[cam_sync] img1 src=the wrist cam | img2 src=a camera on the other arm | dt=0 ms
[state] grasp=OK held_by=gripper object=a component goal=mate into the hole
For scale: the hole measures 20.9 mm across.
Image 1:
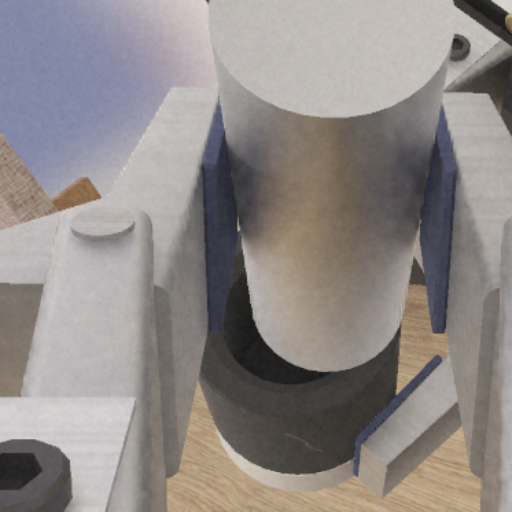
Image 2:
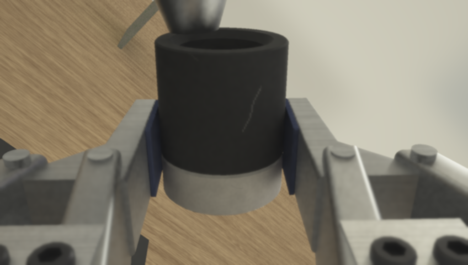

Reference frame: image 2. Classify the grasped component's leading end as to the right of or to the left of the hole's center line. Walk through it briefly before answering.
Tip at (194, 29), hole at (221, 38)
Gap along the axis ≈ 2.2 mm
Pushed straight in, it lands at (194, 39)
Its miss has a component of 27.4 px to the left
Scale that way ≈ 4.22 px/mm
Offset = 27.4 / 4.22 = 6.5 mm
Answer: Left
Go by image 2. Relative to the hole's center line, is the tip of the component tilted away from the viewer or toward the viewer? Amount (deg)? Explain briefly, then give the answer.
If it were straight, the component would be seen about 80° from end-on
It's seen about 81° from end-on
Its tail end leans 81 - 80 = 1° away from the viewer, so its tip points toward the viewer
Answer: Toward, 1°
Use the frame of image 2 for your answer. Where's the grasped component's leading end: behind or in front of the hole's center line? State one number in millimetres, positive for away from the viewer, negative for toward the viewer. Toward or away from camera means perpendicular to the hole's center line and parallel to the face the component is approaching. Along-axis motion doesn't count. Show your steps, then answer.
Image 2: tip at (194, 29), hole at (221, 38)
Image 1: tip at (327, 330), hole at (292, 310)
Let g be the gap along the axis, d the offset away from image 2's camera, and s the offset to the right in image 2
s ≈ -6.5 mm
In image 2 it looks 2.0 mm out along the axis: 0.98 g + 0.19 d + 0.01 s = 2.0
In image 1 it looks 4.5 mm across the axis (right is positive): -0.77 d - 0.63 s = 4.5
Solving: g = 2.2 mm, d = -0.5 mm
Answer: -0.5
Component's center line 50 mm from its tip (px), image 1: (330, 157)
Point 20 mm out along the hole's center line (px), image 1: (283, 248)
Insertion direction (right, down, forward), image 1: [-0.03, 0.51, 0.86]
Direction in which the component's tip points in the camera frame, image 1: [-0.06, 0.47, 0.88]
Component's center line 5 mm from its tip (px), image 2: (192, 7)
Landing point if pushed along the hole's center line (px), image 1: (328, 335)
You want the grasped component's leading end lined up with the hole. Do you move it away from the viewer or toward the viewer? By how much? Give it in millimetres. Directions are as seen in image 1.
Away, 4.5 mm
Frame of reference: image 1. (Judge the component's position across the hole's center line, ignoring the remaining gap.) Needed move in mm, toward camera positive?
-4.5 mm
